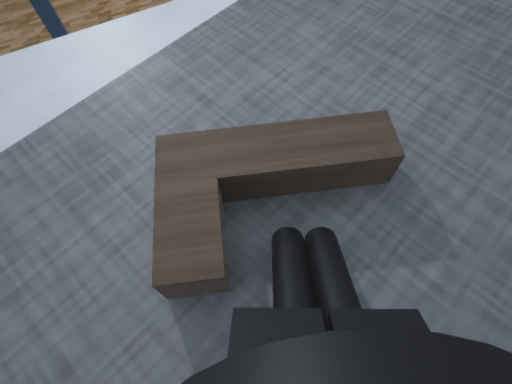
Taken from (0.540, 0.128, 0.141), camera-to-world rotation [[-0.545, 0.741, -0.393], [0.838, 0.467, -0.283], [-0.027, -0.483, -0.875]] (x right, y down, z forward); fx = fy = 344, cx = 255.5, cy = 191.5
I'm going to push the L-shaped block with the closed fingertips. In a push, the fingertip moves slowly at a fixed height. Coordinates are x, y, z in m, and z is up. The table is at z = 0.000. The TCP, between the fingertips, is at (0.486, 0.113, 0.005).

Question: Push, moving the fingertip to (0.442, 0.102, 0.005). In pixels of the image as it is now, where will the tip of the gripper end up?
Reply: (329, 153)

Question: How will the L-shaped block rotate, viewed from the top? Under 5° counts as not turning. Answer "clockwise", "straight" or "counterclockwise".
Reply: counterclockwise

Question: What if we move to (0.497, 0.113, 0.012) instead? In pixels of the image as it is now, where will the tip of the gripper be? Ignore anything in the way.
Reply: (292, 252)
